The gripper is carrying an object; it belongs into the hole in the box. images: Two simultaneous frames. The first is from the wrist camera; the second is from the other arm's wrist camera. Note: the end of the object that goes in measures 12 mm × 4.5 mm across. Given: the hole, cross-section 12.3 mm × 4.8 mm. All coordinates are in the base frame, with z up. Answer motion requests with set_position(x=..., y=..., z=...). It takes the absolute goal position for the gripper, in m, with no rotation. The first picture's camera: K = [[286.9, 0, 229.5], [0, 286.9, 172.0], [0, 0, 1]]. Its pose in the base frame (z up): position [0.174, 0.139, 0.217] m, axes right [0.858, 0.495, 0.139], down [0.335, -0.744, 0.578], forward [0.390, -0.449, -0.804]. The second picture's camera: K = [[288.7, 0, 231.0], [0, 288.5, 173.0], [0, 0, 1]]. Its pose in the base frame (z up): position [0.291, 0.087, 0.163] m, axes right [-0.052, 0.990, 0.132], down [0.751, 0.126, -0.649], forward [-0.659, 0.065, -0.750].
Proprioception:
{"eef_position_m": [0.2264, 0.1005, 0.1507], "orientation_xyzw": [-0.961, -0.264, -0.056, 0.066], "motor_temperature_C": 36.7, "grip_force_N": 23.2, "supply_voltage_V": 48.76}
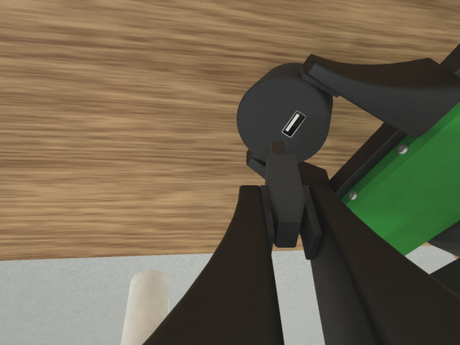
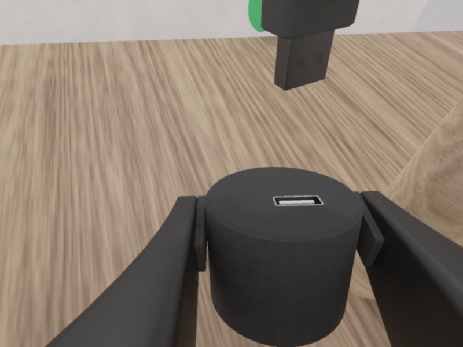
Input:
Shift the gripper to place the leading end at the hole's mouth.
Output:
set_position(x=0.2411, y=0.1069, z=0.1240)
